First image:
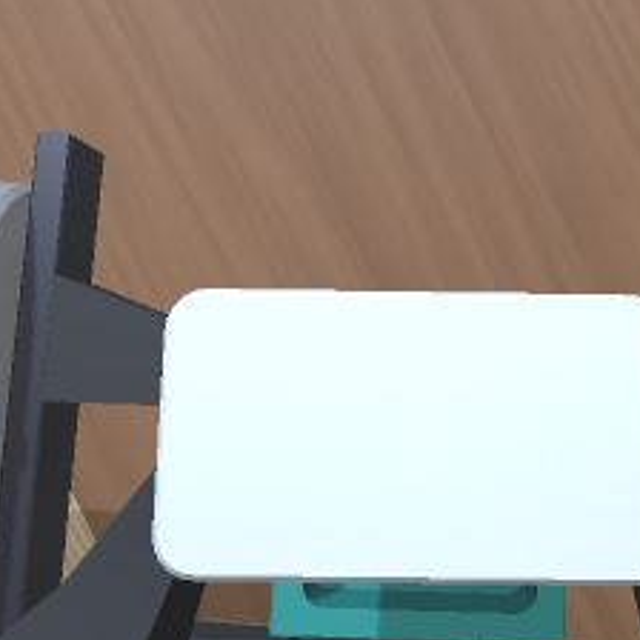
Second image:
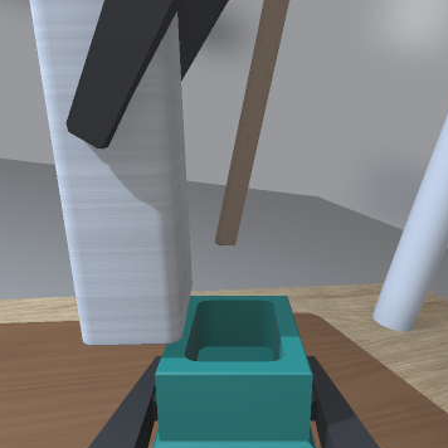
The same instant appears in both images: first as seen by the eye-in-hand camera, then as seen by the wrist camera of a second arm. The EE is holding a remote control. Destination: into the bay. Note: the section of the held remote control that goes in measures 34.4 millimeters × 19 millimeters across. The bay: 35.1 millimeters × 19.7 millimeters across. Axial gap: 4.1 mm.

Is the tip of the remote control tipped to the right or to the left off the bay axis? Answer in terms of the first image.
Right
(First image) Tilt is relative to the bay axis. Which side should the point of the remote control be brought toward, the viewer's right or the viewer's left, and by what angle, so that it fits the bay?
The viewer's left, 3°
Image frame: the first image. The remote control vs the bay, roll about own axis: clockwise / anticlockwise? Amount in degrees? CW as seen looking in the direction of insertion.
Anticlockwise, 2°
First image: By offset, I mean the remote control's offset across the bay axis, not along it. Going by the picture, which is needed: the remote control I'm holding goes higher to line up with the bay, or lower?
lower
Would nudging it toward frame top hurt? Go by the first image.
Yes
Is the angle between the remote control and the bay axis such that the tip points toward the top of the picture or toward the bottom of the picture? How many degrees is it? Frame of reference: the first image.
Down, 1°
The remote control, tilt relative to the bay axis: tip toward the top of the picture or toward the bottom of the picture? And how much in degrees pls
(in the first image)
Down, 1°
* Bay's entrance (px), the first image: x=423, y=542
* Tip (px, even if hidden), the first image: x=426, y=408
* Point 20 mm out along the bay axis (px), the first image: x=428, y=568
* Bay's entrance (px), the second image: x=234, y=325
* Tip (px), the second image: x=145, y=309
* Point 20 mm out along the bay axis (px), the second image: x=234, y=239
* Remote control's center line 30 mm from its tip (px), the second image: x=132, y=171
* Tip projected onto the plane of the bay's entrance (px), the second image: x=146, y=326
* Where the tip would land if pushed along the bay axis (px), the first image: x=425, y=407
